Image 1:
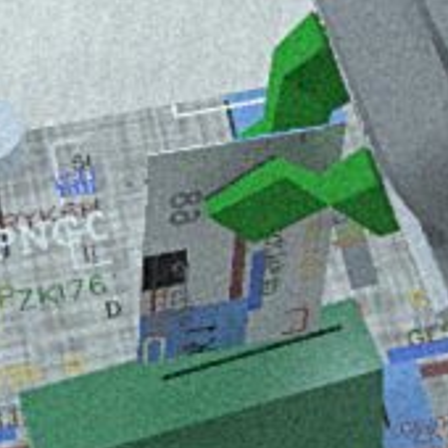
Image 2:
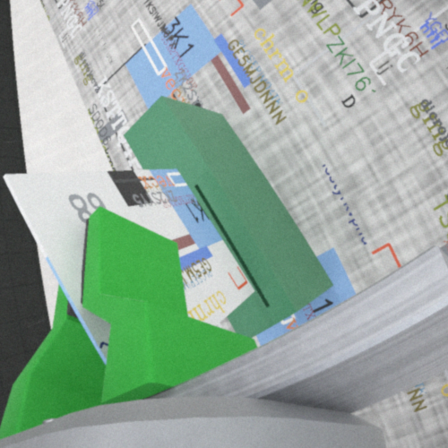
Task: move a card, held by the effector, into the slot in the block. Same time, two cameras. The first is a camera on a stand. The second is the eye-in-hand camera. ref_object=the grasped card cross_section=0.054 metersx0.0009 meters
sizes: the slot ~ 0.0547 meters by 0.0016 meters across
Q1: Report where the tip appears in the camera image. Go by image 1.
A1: (228, 346)
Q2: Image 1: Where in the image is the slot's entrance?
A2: (252, 352)
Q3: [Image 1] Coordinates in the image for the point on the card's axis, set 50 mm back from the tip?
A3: (239, 230)
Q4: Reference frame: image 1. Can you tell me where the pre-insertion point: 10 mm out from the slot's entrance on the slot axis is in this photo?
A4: (251, 333)
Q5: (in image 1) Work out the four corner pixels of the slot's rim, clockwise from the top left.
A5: (163, 375), (338, 325), (339, 329), (165, 379)
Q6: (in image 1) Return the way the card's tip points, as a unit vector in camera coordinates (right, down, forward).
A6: [-0.10, 0.68, 0.73]
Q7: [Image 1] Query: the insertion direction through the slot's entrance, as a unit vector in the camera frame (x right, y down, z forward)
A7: [0.01, 0.59, 0.81]
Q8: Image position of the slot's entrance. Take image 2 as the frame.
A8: (231, 244)
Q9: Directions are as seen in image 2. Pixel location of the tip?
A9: (214, 229)
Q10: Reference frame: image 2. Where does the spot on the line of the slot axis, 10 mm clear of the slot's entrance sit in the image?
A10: (218, 246)
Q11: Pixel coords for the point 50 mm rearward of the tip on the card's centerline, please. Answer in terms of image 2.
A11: (147, 253)
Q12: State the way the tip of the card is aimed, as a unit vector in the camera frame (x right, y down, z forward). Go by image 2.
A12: [0.52, -0.06, 0.85]
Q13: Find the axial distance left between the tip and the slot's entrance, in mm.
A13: 6.0 mm
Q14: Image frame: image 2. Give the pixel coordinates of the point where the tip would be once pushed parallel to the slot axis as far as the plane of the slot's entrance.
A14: (222, 228)
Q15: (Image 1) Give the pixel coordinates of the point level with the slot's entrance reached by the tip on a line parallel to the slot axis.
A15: (229, 358)
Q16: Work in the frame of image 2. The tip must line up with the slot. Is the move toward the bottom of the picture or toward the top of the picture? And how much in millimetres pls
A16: Down, 6.4 mm
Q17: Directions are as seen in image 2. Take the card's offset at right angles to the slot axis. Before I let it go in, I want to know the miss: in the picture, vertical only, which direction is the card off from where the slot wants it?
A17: Up
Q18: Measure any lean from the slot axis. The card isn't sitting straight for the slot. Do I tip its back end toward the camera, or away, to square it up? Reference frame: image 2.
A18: Away
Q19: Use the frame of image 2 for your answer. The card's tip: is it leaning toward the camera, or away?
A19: away
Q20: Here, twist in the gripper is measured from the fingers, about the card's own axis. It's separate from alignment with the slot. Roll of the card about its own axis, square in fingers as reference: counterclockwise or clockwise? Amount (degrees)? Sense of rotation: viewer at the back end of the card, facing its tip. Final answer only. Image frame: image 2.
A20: Clockwise, 1°
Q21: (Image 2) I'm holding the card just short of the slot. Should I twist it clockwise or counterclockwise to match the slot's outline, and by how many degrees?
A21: Counterclockwise, 2 degrees.
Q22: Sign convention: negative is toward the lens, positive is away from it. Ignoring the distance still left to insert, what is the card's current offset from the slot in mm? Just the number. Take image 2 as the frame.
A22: 2.5
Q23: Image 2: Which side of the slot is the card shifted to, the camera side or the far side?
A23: The far side, 2.5 mm.
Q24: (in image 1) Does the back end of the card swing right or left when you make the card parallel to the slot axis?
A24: Left
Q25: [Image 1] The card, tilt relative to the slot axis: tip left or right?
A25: Left
